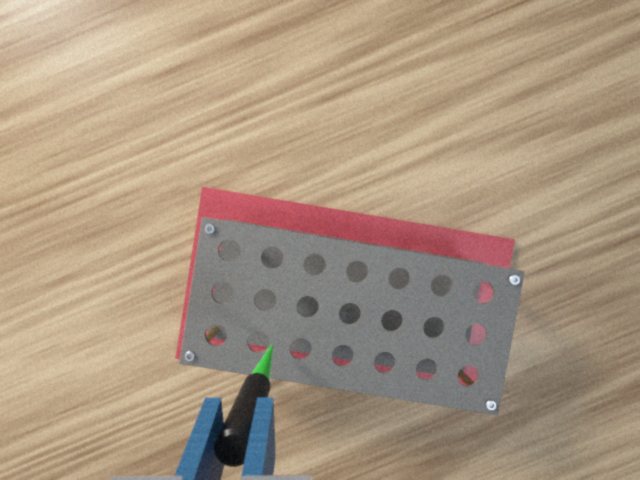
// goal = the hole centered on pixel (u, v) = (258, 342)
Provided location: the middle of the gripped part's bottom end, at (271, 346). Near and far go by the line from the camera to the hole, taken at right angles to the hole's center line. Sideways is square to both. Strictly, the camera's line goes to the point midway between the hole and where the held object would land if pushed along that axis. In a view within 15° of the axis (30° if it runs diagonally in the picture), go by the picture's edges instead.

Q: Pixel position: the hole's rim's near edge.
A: (262, 332)
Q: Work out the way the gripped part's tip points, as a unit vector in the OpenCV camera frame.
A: [-0.02, -0.01, 1.00]
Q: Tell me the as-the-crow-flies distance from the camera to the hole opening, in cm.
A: 19.6 cm
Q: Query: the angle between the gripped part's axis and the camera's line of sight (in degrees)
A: 19
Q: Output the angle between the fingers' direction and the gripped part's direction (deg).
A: 18
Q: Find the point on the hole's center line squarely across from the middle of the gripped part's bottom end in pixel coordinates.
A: (255, 347)
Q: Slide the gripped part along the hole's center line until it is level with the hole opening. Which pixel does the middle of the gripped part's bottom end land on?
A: (274, 341)
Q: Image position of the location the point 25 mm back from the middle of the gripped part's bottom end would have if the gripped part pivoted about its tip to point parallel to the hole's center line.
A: (264, 365)
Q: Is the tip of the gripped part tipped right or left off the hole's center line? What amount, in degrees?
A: 0°
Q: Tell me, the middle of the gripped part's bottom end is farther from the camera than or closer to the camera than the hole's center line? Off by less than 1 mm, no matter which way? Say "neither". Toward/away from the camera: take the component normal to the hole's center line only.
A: closer
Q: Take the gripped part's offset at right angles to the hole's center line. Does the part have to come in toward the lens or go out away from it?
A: out
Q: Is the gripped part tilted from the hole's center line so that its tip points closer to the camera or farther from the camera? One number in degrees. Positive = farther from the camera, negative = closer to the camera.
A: 2
